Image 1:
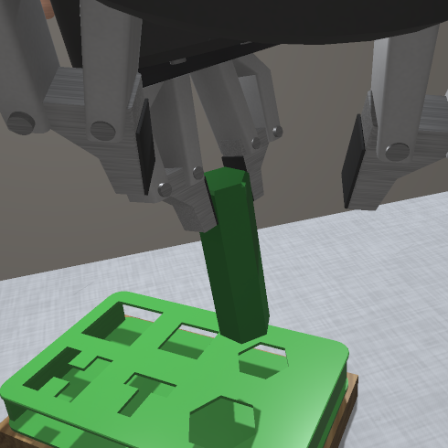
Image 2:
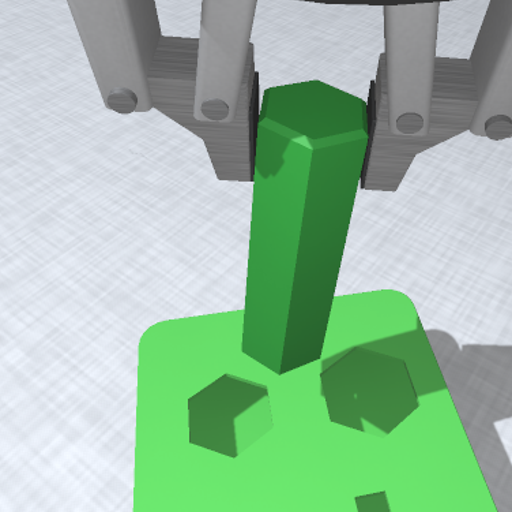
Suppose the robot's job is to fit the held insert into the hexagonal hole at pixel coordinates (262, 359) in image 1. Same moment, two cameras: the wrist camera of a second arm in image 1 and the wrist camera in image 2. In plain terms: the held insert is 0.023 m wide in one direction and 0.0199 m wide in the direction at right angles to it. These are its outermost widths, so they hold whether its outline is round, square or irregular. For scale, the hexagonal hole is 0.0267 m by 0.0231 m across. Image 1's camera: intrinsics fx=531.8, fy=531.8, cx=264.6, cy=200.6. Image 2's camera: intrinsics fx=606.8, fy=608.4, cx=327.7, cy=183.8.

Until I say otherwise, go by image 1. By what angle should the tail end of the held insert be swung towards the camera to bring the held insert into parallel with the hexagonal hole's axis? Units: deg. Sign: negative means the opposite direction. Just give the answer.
-4
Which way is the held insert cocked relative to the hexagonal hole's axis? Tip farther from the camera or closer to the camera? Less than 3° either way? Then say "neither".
farther
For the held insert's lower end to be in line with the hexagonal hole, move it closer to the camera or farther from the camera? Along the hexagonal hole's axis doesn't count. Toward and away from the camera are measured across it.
farther
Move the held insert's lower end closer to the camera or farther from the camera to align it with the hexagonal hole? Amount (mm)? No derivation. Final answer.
farther, 14.0 mm
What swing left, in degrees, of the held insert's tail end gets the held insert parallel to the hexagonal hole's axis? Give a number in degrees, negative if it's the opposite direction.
-4
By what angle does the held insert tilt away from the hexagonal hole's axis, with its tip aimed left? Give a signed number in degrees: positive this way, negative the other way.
-4
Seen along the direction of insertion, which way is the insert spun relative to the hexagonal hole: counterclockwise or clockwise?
It's spun clockwise.
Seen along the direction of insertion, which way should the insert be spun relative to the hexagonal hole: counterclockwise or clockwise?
It should be spun counterclockwise.
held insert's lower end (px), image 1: (245, 327)
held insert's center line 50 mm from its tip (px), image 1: (228, 228)
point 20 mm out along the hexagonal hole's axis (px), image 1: (260, 325)
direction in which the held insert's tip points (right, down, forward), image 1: [0.12, 0.88, 0.47]
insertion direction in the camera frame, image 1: [0.05, 0.91, 0.40]
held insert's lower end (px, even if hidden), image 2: (282, 338)
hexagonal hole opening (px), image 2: (229, 413)
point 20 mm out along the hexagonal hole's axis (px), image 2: (224, 372)
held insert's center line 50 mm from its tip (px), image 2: (302, 194)
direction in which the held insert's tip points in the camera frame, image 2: [-0.13, 0.76, 0.64]
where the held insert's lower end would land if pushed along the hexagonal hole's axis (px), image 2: (283, 402)
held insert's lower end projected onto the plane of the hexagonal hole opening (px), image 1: (249, 381)
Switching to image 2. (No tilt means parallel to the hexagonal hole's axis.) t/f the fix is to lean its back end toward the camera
false
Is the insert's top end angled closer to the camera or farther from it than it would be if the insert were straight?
It's angled closer to the camera.
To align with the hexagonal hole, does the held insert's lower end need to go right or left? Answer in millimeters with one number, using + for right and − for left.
-15.5
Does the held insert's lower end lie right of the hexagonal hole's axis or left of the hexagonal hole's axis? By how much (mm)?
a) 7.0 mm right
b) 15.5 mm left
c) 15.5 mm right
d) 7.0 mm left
c
